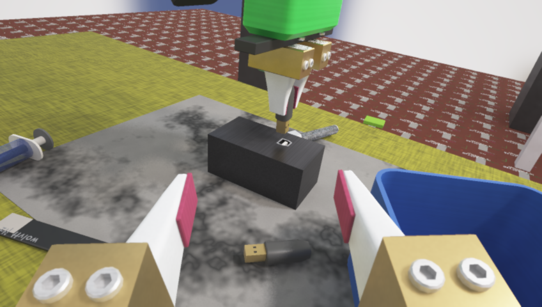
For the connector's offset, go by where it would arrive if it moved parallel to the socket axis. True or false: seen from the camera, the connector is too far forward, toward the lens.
False
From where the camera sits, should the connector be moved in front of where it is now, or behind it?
in front
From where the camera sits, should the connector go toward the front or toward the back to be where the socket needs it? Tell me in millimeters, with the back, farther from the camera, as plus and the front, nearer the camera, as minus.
-3.0 mm
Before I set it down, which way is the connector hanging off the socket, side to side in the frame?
Left
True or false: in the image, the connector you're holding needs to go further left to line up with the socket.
False
